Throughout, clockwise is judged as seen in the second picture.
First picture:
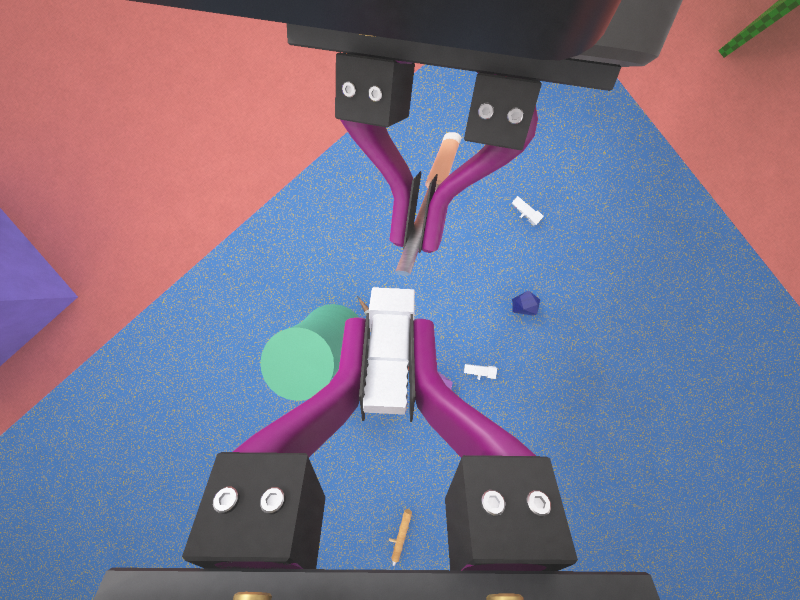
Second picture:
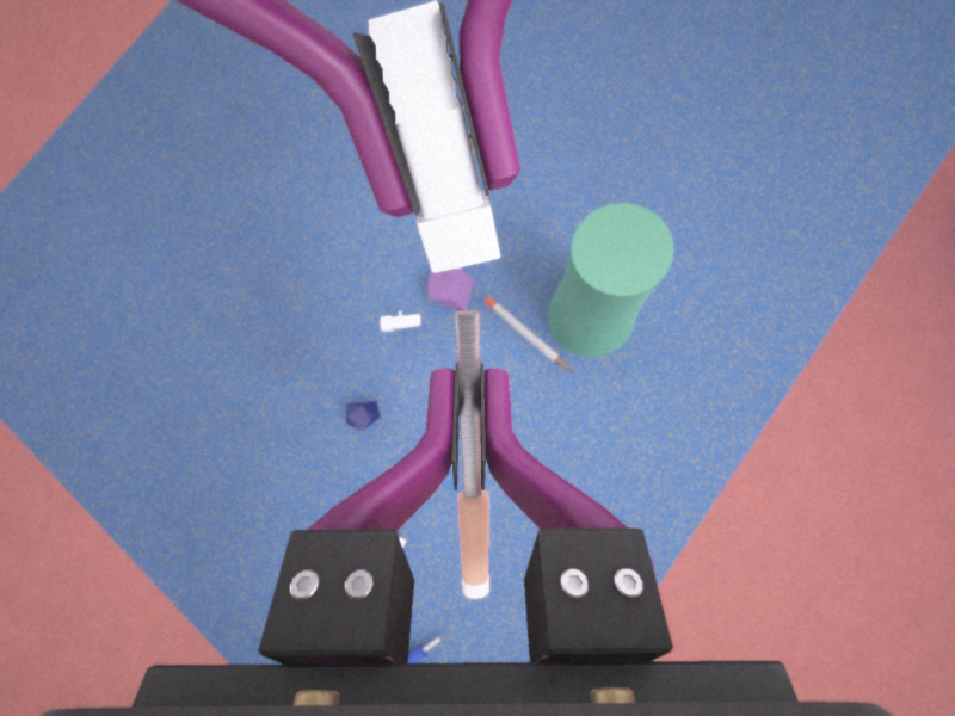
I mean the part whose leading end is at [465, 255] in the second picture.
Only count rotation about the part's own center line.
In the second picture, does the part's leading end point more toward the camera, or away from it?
away

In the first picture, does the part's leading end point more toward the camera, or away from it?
away
